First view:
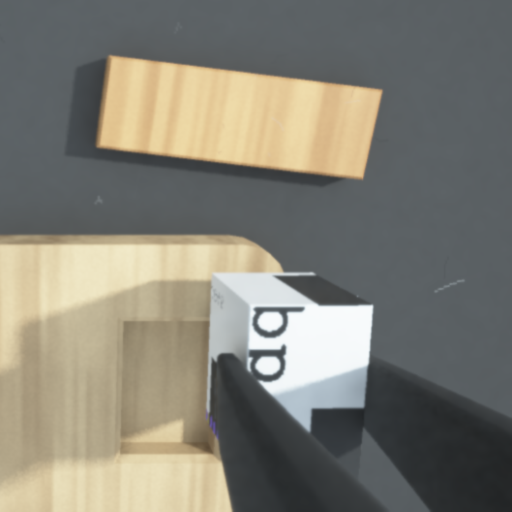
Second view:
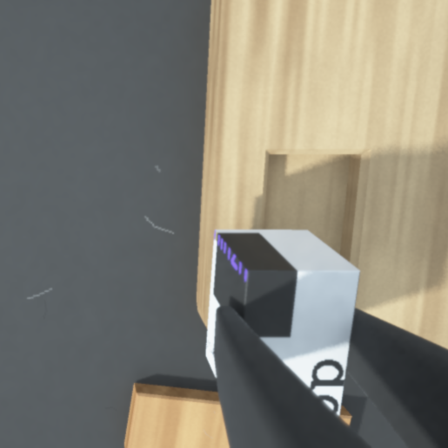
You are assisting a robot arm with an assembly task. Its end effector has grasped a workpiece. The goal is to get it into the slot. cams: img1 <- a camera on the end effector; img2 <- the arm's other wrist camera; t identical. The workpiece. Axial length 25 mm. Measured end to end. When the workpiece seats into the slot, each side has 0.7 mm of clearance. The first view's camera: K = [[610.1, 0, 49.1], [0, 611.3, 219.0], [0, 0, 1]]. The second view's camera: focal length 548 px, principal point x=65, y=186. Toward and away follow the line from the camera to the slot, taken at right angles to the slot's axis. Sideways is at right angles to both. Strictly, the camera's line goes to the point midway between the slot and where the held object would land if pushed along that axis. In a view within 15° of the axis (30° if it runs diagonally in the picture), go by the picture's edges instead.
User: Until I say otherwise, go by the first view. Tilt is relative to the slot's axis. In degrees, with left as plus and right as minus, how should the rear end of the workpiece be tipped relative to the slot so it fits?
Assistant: +2.0°

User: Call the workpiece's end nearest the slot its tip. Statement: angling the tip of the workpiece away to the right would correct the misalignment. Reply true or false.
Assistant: true

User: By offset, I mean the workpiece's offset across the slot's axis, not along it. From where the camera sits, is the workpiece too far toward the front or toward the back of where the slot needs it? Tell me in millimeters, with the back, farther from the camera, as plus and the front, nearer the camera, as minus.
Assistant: -4.6 mm

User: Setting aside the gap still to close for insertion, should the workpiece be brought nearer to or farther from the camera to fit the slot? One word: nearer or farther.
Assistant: farther

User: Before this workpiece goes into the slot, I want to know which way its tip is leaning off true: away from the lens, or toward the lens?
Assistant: Away from the lens

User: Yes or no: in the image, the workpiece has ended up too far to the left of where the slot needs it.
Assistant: No

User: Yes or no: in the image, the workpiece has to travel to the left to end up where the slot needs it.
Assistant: Yes
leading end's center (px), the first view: x=258, y=346
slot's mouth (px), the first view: x=170, y=392
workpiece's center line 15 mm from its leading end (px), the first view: x=284, y=373
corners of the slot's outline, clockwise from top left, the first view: x=124, y=323, x=223, y=323, x=215, y=457, x=120, y=457
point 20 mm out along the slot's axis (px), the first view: x=189, y=437
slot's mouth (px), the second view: x=311, y=222
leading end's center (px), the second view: x=254, y=294
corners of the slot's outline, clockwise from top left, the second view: x=271, y=155, x=364, y=155, x=350, y=286, x=261, y=286
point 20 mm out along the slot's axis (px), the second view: x=351, y=246
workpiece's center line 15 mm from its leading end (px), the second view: x=277, y=324
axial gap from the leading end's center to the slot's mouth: 9.5 mm
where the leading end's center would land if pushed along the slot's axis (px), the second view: x=242, y=280
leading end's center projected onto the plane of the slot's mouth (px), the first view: x=244, y=330

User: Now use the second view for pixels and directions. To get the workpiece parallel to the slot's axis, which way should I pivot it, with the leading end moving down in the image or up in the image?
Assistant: down
